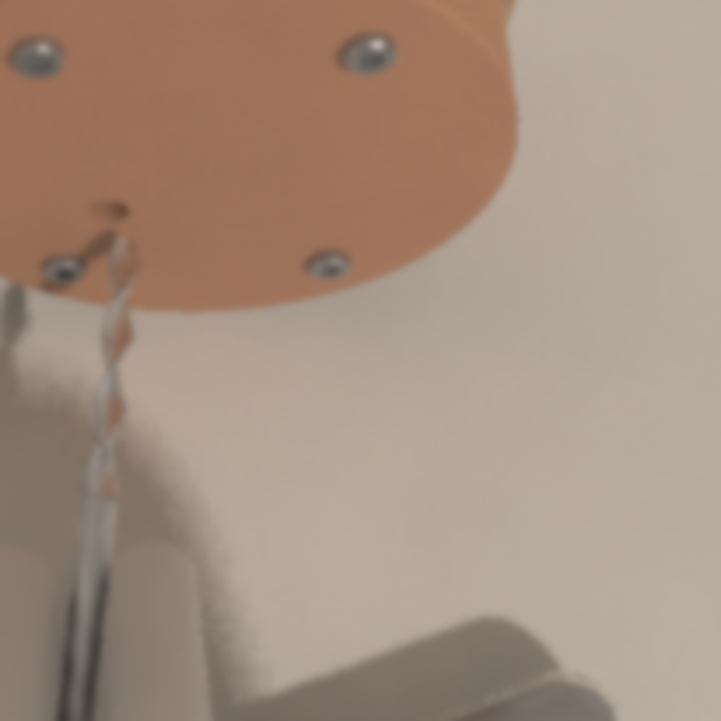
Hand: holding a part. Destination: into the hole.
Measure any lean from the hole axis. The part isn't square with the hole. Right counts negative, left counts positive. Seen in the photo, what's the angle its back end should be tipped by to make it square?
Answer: -5°
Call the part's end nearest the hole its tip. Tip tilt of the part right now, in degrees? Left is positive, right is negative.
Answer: -5°
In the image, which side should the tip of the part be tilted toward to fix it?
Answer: Left
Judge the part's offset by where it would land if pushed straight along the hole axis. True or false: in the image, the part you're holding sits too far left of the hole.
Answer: False
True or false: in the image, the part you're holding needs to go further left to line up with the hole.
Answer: True
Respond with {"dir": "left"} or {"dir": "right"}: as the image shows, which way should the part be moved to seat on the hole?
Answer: {"dir": "left"}
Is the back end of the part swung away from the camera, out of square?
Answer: No
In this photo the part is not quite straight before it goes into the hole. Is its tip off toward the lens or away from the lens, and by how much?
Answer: Away from the lens, 4°
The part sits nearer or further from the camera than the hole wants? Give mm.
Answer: Further, 2.5 mm.
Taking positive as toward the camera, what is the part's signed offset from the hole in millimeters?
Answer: -2.5 mm
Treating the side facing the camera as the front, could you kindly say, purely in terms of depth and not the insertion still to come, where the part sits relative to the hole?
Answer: Behind it
